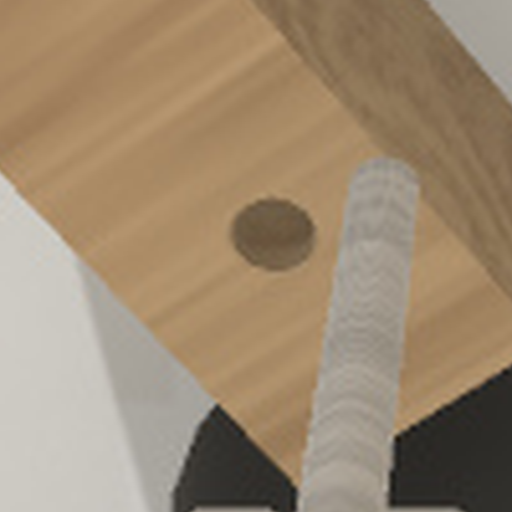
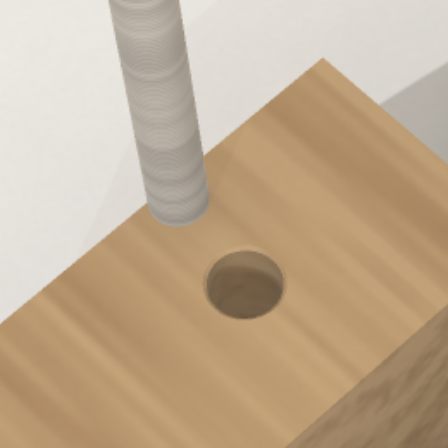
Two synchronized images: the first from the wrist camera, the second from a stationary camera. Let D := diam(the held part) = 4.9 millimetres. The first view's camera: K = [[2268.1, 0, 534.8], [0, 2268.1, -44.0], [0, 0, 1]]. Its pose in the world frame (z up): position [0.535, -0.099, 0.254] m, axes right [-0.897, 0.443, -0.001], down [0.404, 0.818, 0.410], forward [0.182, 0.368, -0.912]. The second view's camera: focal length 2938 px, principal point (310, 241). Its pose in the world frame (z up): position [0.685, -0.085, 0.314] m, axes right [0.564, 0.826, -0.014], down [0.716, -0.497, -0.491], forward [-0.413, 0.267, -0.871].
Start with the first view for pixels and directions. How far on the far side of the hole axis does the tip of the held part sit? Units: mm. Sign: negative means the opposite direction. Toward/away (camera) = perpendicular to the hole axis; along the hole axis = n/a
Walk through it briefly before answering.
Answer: The first view: tip at (384, 188), hole at (273, 237)
The second view: tip at (178, 199), hole at (245, 282)
Let g be the gap along the axis, d the offset away from the first view's camera, and s the offset to the right in the first view
s ≈ 7.2 mm
In the first view it looks -4.9 mm out along the axis: 0.53 g + 0.85 d - 0.03 s = -4.9
In the second view it looks -4.8 mm across the axis (right is positive): 0.99 d + 0.11 s = -4.8
Solving: g = 0.2 mm, d = -5.6 mm
=> -5.6
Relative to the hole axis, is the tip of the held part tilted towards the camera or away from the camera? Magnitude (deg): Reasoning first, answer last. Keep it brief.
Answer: If it were straight, the held part would be seen about 30° from end-on
It's seen about 28° from end-on
Its back end leans 30 - 28 = 2° towards the camera, so its tip points away from the camera
=> Away, 2°
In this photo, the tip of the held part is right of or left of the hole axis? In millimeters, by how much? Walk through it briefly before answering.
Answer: Tip at (384, 188), hole at (273, 237)
Gap along the axis ≈ 0.2 mm
Pushed straight in, it lands at (384, 186)
Its miss has a component of 100.8 px right
Scale that way ≈ 14.01 px/mm
Offset = 100.8 / 14.01 = 7.2 mm
=> Right, 7.2 mm
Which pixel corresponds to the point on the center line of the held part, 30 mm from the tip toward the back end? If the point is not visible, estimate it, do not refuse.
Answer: (352, 429)
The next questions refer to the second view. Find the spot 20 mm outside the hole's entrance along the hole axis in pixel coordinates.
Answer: (235, 149)
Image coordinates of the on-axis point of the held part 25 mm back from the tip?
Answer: (148, 25)
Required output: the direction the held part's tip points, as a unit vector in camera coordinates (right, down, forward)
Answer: [0.05, 0.49, 0.87]
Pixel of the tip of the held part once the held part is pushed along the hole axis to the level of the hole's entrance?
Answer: (178, 200)
